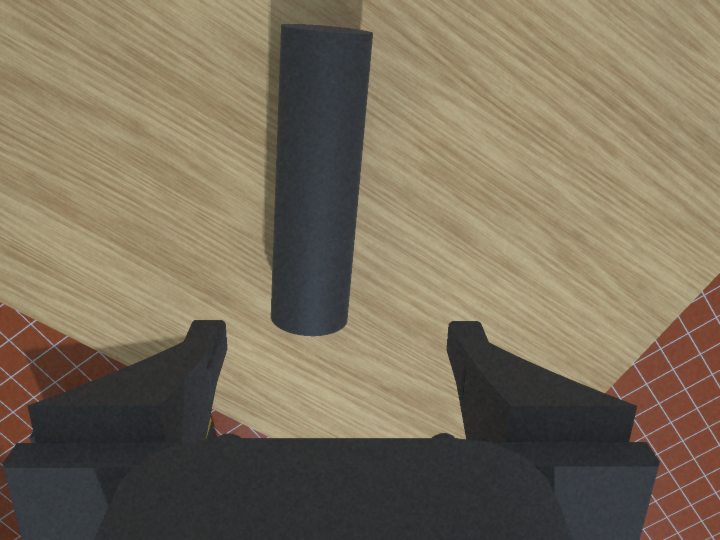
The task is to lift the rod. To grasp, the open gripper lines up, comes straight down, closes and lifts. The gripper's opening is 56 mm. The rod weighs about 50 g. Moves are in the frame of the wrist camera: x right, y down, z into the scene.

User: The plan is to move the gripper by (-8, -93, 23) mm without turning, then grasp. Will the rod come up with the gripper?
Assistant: No.
